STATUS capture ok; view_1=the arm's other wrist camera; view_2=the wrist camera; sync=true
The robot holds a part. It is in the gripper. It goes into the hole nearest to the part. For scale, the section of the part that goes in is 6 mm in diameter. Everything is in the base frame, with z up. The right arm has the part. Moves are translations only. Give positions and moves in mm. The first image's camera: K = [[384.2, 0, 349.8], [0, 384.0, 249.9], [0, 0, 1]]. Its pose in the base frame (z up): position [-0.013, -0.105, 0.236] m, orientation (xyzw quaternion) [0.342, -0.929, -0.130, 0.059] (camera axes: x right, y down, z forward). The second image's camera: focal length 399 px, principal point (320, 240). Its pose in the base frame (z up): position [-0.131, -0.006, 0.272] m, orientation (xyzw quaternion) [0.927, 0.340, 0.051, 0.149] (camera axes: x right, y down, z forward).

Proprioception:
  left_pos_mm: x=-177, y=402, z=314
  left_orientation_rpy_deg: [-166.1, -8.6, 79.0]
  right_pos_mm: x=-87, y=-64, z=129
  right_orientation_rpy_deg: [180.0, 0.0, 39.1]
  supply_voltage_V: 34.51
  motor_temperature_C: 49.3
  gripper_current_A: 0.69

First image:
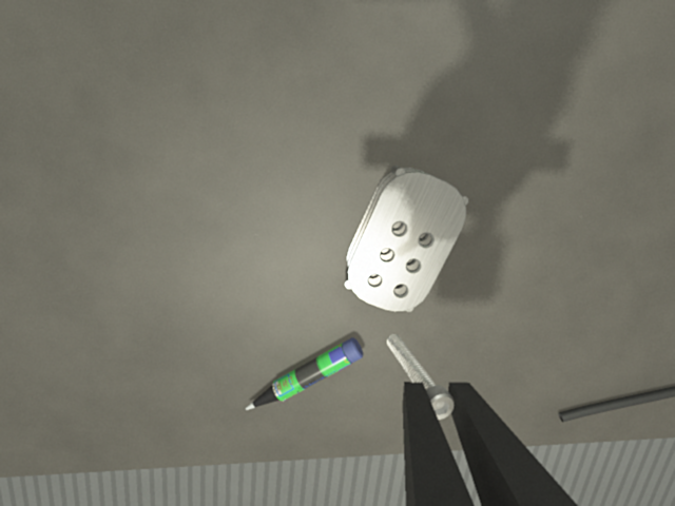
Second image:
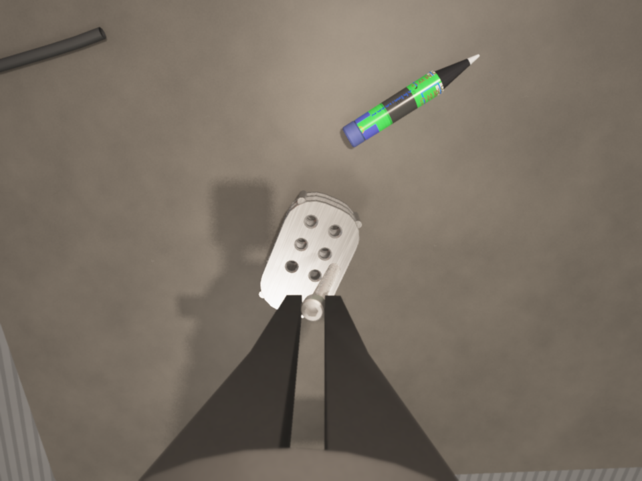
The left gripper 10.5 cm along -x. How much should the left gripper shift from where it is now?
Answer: x=-105, y=0, z=0
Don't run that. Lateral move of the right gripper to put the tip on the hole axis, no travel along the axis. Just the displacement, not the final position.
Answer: x=2, y=0, z=0
